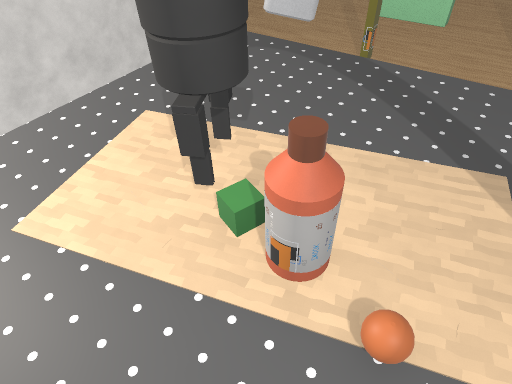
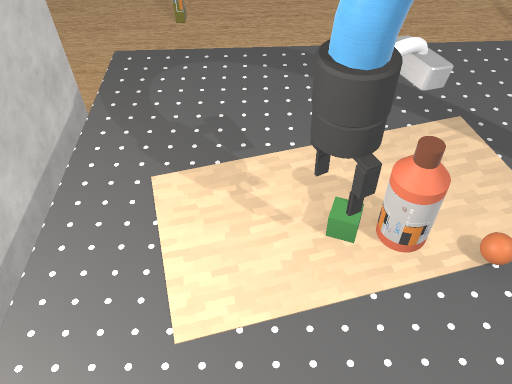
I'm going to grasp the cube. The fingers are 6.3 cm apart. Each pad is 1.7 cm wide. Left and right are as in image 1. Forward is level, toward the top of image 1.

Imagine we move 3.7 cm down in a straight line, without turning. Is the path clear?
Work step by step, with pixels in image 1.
Path of the gripper's tip: (214, 158) to (218, 187)
Height above the table: 8.3 cm to 4.6 cm
Nothing is in the way.
Answer: Yes
